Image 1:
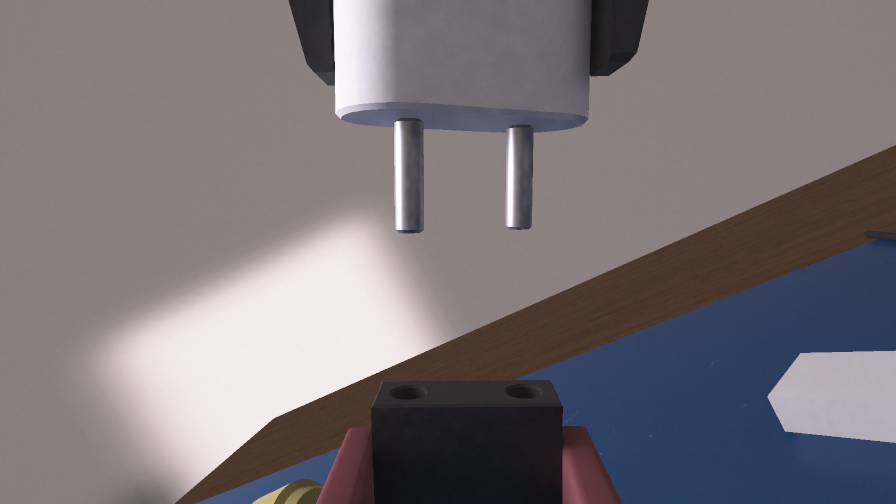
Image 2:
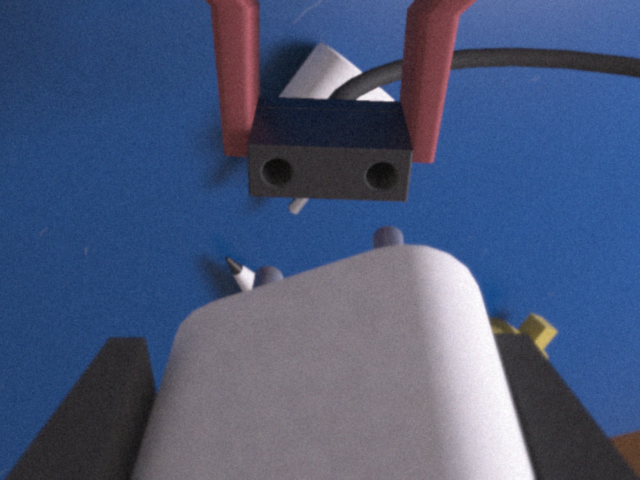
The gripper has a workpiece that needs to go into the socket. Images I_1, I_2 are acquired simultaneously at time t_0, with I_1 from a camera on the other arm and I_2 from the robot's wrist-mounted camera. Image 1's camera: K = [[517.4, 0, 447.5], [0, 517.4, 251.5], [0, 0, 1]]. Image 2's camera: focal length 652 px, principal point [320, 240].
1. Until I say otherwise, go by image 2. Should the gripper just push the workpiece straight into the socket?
Not yet. Turn the workpiece 25° clockwise, as seen from its rear end. Then slide it straight in.

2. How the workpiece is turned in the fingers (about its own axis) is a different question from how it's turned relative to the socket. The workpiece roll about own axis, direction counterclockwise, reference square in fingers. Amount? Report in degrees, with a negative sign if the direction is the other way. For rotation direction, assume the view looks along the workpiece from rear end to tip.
22
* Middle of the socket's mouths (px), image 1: [466, 391]
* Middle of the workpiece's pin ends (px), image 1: [466, 230]
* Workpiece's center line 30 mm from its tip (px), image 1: [467, 33]
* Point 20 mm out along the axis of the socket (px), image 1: [464, 271]
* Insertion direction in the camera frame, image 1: [0.02, 0.99, 0.11]
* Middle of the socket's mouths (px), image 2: [329, 174]
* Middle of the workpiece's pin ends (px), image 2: [326, 256]
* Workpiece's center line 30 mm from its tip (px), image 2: [321, 413]
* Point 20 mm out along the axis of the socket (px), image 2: [329, 234]
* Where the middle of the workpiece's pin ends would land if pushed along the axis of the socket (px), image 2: [326, 172]
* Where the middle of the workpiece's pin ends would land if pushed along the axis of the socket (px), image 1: [469, 392]

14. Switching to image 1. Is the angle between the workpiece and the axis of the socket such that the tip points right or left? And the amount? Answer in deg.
Left, 1°

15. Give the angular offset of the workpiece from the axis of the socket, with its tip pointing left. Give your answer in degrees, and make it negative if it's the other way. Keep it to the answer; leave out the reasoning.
1
